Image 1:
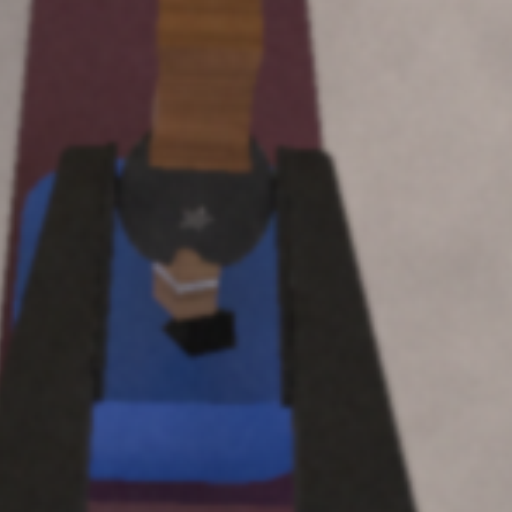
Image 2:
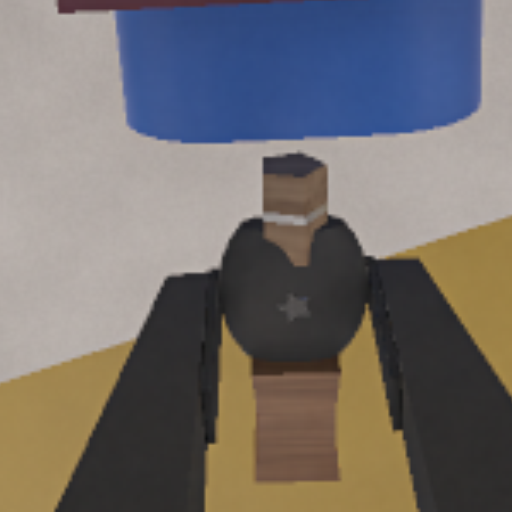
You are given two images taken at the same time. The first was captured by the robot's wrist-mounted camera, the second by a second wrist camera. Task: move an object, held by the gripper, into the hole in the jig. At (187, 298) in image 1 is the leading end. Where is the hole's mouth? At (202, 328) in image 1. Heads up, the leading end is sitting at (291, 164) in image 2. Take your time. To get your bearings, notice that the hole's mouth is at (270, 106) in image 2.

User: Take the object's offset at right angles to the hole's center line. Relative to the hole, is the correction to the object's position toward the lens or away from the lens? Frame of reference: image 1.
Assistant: Away from the lens

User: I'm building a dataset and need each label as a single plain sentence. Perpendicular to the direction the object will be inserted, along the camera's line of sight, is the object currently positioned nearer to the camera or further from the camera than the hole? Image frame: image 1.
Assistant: It is positioned nearer to the camera.
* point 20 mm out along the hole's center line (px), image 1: (209, 177)
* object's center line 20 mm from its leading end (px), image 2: (294, 356)

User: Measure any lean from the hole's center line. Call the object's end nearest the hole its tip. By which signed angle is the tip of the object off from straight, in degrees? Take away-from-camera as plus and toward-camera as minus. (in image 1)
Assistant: -3°

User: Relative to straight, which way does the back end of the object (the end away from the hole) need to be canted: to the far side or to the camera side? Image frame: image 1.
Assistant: Camera side
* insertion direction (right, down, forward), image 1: [0.02, 0.74, 0.68]
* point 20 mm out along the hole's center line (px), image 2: (282, 309)
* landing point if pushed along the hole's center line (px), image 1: (185, 335)
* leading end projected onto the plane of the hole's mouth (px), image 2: (288, 108)

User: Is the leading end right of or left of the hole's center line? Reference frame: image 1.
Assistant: left

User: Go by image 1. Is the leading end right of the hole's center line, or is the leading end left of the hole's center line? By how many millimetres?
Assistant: 1.5 mm left

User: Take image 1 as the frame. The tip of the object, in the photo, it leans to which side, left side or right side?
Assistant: left

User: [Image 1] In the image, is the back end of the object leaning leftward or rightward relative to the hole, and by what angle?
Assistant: Rightward, 2°
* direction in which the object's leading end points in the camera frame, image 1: [-0.02, 0.77, 0.64]
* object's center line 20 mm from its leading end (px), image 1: (200, 132)
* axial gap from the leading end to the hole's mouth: 5.2 mm
